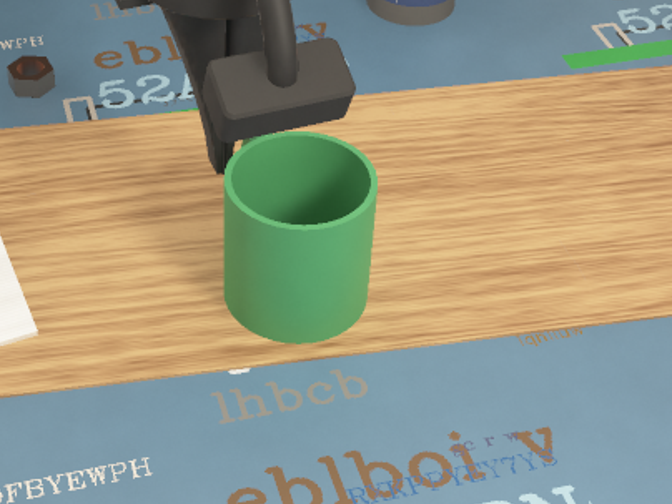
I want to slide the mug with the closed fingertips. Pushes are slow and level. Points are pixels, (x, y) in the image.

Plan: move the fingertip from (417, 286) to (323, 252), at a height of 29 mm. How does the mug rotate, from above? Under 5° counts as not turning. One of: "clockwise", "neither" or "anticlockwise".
neither

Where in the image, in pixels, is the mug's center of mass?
(293, 237)
